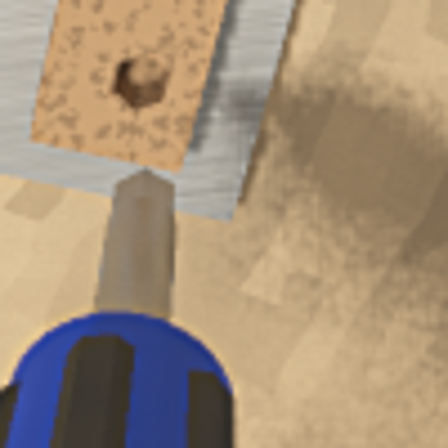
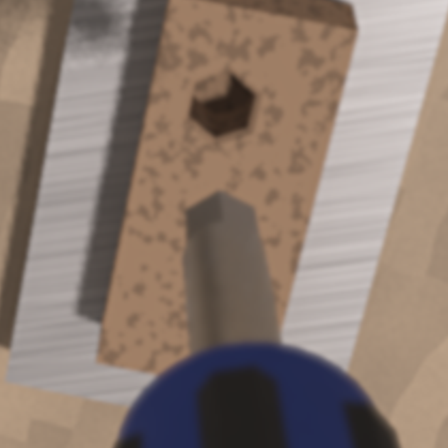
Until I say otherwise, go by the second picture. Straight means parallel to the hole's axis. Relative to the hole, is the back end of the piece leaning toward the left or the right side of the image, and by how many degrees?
Toward the right side, 3 degrees
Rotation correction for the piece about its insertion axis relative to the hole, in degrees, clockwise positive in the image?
+13
